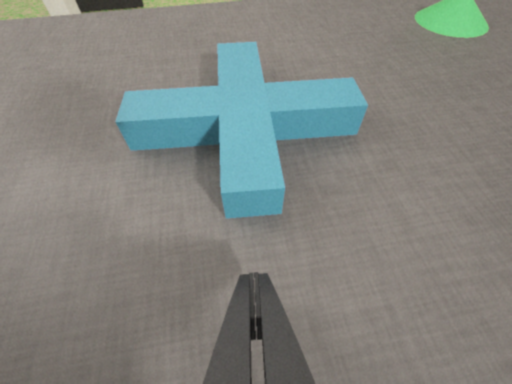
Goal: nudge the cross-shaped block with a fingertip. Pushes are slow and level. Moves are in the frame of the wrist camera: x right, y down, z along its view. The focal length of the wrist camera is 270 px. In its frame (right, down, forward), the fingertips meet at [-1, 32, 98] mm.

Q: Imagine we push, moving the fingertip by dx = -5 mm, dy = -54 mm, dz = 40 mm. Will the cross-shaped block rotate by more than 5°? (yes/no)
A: no
